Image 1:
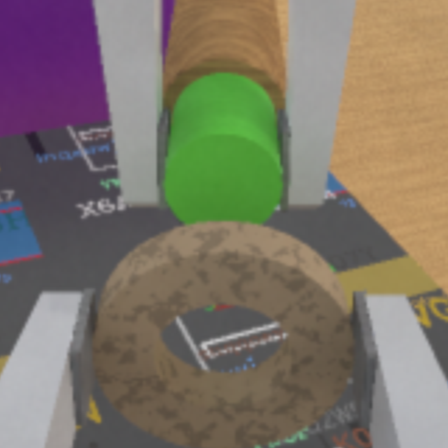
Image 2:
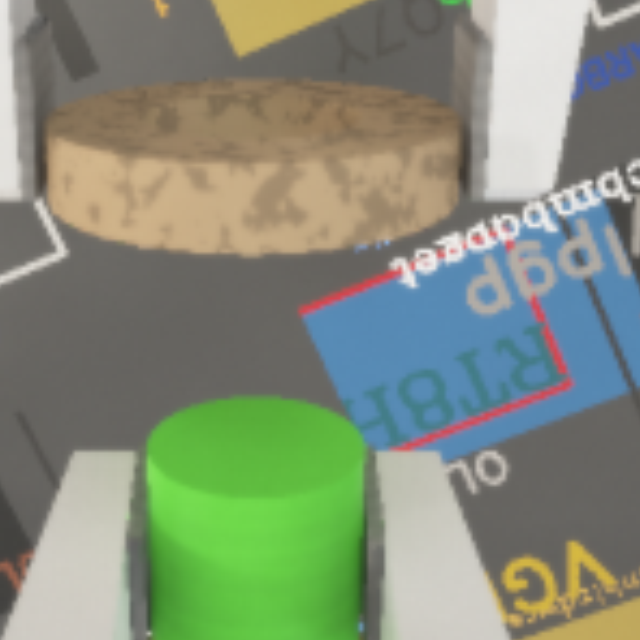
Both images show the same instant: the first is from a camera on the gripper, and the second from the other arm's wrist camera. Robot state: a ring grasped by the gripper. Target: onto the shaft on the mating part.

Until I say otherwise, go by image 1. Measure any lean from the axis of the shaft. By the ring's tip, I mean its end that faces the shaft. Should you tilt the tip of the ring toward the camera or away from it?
away
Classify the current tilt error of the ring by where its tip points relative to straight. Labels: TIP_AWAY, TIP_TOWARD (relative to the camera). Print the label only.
TIP_TOWARD
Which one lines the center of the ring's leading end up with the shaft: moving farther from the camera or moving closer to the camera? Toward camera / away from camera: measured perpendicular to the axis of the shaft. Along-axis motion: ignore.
Closer
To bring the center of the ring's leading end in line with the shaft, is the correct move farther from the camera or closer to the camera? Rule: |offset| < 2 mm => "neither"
Closer
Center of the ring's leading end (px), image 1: (223, 322)
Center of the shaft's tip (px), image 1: (223, 186)
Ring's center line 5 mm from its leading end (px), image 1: (223, 341)
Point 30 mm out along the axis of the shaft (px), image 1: (222, 275)
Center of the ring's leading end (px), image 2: (253, 195)
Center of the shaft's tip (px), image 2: (255, 444)
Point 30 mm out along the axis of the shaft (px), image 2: (255, 182)
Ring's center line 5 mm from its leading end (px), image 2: (253, 152)
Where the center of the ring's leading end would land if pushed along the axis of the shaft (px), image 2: (253, 385)
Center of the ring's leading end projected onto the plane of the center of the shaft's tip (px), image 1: (224, 249)
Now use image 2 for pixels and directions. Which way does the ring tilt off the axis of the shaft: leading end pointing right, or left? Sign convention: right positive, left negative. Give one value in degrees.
0
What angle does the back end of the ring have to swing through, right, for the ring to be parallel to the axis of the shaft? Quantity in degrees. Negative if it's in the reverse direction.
0
